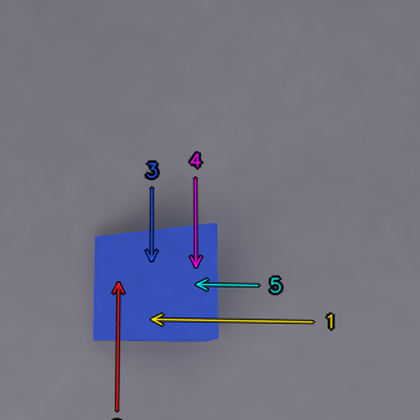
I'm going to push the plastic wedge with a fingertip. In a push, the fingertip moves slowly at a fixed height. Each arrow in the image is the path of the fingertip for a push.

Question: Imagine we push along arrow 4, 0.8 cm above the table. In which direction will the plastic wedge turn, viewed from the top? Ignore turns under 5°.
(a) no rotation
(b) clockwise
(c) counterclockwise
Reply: b
